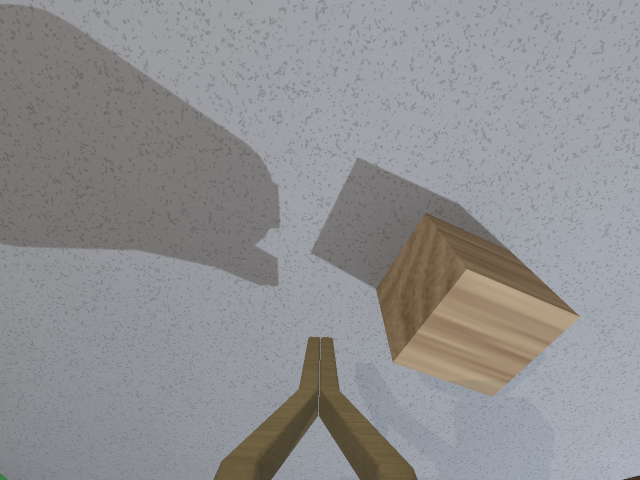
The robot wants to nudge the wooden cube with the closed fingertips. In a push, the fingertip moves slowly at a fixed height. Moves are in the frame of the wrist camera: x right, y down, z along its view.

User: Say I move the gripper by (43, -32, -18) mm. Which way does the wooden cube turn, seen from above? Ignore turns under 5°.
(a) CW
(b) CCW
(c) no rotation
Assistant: a

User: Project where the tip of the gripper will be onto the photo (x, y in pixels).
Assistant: (441, 278)

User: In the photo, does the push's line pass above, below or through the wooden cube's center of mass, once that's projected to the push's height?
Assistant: Above it
